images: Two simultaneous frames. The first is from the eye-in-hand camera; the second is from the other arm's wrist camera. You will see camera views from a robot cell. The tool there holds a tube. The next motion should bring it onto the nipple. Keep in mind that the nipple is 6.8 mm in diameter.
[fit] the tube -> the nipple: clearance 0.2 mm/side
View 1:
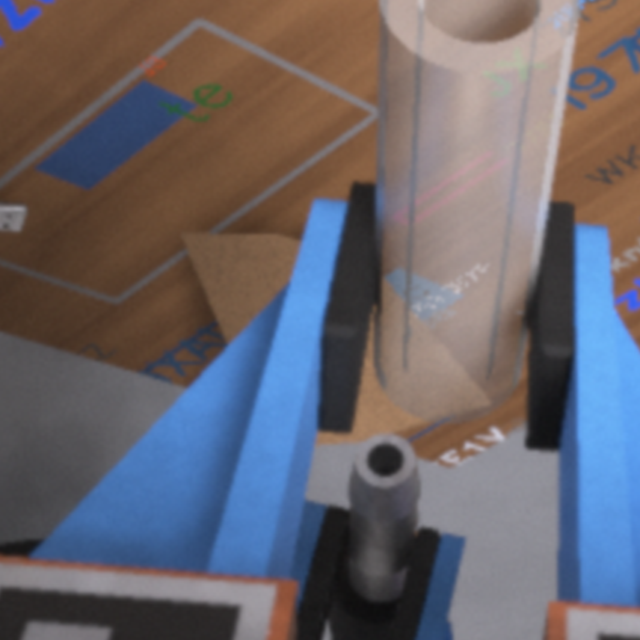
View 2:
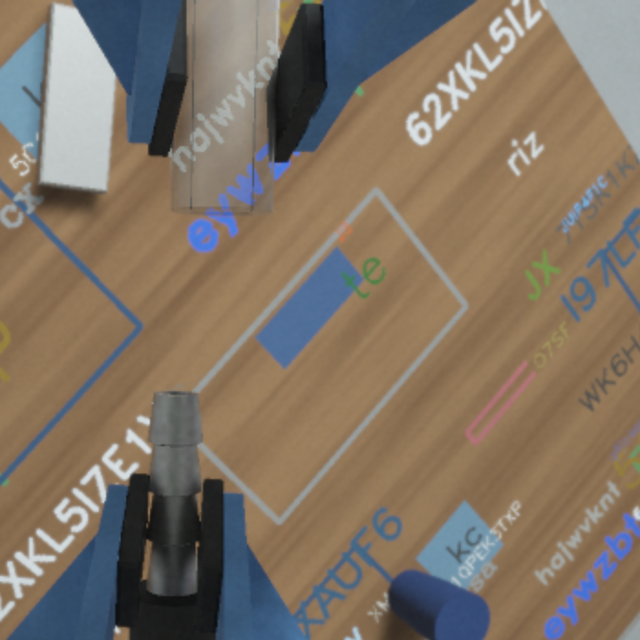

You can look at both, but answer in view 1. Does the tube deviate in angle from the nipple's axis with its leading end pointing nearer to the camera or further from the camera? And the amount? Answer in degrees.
0°
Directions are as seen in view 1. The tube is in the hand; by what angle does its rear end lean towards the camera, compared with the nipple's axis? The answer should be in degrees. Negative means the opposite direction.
0
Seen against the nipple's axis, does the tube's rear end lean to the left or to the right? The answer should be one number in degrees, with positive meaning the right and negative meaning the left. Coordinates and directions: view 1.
0
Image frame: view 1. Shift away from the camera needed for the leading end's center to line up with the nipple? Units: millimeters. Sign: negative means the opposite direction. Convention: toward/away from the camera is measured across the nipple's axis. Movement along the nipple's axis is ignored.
1.7
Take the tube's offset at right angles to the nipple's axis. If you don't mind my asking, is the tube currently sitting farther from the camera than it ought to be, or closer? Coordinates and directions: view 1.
closer
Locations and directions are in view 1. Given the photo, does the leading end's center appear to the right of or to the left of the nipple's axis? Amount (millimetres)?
Right, 4.8 mm
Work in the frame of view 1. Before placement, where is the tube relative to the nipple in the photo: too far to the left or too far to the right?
It's too far to the right.
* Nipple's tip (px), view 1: (385, 460)
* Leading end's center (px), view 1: (448, 359)
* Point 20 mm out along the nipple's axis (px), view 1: (388, 345)
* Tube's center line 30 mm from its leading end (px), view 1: (469, 122)
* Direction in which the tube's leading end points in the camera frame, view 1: [-0.11, 0.62, 0.78]
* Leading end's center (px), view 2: (221, 213)
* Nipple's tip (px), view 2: (175, 393)
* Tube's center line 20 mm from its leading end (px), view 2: (225, 29)
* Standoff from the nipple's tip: 21.1 mm
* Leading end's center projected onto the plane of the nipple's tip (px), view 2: (217, 394)
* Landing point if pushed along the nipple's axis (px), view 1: (437, 479)
